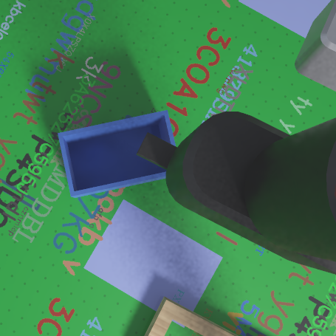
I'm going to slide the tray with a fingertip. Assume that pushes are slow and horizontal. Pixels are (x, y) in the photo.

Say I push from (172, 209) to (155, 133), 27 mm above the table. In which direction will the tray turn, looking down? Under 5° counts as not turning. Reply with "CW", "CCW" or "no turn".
CCW

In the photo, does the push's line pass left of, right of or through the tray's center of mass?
Right of it

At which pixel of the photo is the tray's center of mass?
(118, 156)

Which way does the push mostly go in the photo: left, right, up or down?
up
